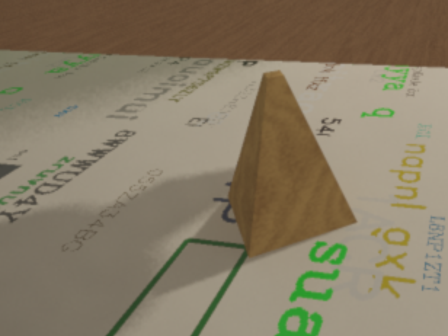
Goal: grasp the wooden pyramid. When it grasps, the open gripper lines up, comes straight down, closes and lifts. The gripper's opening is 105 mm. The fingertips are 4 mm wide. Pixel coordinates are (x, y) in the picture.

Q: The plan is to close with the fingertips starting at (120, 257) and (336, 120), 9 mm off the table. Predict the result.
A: It slips out as the fingers close.
